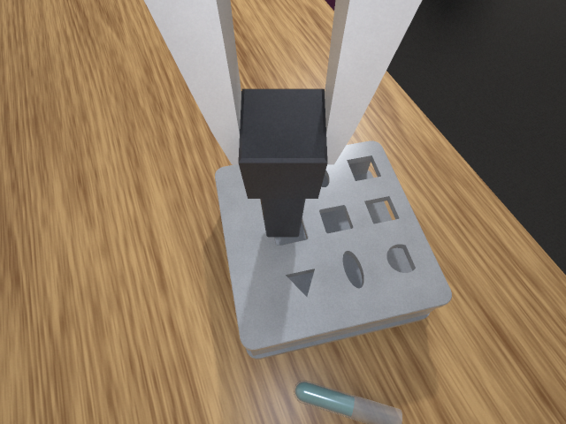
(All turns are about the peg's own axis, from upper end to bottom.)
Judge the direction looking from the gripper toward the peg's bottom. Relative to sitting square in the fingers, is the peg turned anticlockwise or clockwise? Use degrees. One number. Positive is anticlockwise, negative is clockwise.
0
